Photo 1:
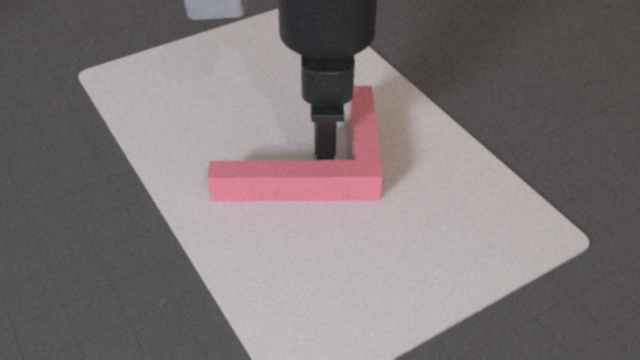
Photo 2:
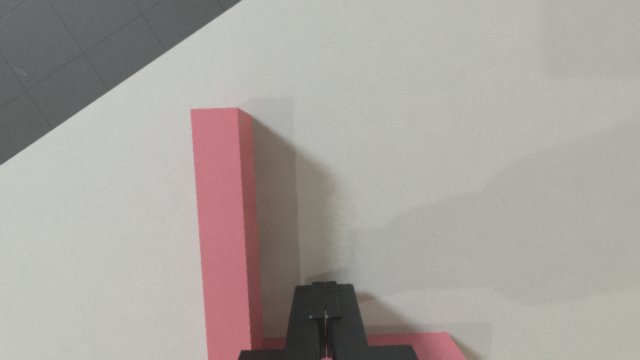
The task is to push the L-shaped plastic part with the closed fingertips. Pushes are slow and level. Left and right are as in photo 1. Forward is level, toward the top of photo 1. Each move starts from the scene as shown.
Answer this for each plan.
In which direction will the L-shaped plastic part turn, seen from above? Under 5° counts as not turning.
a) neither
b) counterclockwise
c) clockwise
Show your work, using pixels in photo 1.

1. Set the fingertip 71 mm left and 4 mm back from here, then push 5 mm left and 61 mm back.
Center of mass: (324, 159)
Path: (234, 154) to (220, 211)
Looking along the push, its line passes 72 mm right of the center of mass.
Pushing on the right turns it counterclockwise.
Answer: b

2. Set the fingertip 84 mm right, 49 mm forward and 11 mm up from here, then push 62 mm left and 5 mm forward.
Center of mass: (324, 159)
Path: (426, 102) to (352, 98)
Looking along the push, its line passes 73 mm right of the center of mass.
Pushing on the right turns it counterclockwise.
Answer: b
